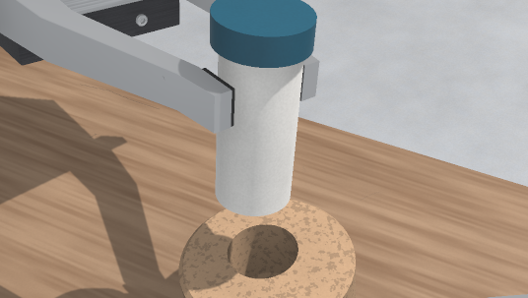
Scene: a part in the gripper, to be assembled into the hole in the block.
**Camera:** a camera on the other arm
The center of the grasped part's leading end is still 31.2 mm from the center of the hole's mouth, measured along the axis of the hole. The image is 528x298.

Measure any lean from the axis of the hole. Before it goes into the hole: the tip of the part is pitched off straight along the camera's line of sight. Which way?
Toward the lens
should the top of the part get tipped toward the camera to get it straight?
yes
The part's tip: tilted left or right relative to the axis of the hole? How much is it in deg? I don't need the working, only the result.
9 degrees left
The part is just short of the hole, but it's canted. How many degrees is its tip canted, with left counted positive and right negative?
+9°
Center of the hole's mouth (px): (262, 250)
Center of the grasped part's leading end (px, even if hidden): (252, 194)
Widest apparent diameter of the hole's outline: 71 px
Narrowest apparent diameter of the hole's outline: 54 px
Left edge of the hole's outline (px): (227, 255)
